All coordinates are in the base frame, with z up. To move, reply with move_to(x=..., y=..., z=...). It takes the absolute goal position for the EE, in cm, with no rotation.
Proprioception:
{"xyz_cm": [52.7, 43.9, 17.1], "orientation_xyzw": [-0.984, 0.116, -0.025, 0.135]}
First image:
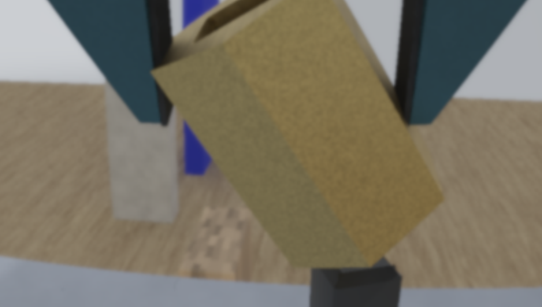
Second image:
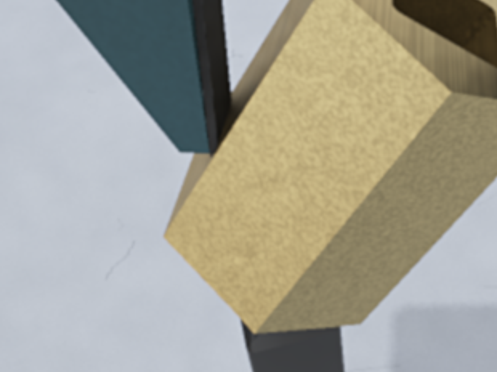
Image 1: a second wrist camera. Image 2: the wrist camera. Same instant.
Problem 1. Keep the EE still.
move_to(x=52.7, y=43.9, z=17.1)
